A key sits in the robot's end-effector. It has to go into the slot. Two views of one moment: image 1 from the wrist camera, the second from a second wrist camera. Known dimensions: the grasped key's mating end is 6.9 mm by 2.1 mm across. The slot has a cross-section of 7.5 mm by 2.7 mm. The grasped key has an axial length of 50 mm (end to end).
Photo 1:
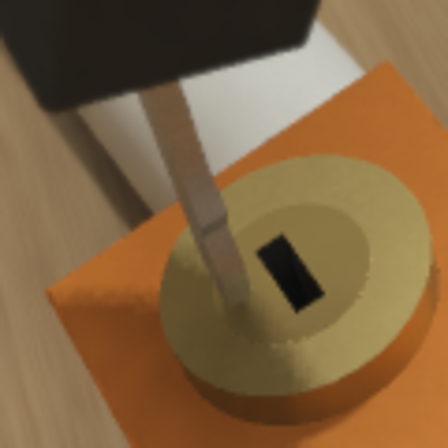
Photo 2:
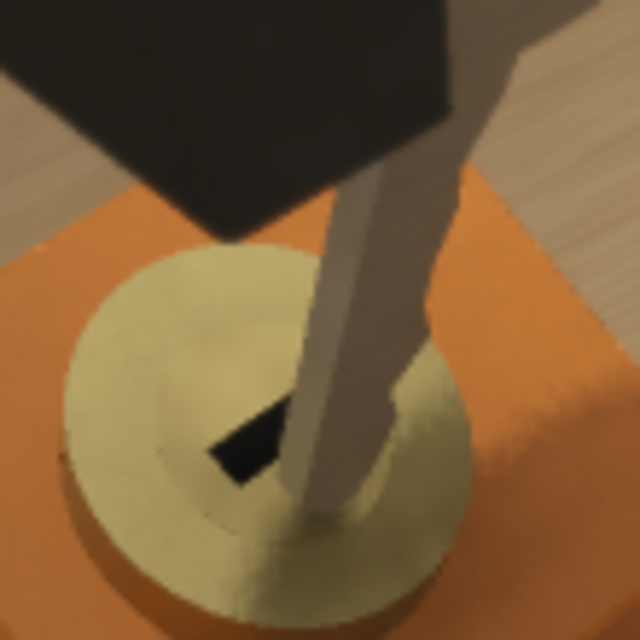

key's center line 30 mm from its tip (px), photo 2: (438, 83)
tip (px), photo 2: (329, 490)
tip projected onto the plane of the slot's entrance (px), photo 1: (238, 302)
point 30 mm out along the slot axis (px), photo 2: (380, 36)
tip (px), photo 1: (234, 293)
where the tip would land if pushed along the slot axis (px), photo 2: (325, 502)
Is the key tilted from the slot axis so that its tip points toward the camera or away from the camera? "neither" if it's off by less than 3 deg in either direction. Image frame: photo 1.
neither
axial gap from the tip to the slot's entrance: 1.3 mm
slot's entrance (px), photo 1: (289, 273)
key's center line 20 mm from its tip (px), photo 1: (170, 117)
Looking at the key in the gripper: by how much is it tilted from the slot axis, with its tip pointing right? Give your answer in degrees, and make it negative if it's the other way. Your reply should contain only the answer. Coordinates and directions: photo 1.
-2.3
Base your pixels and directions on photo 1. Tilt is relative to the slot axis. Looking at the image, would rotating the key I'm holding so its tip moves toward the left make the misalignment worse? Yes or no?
Yes
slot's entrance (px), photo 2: (274, 433)
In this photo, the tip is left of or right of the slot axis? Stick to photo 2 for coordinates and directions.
right
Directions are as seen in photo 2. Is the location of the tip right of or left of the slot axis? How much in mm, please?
right, 3.6 mm
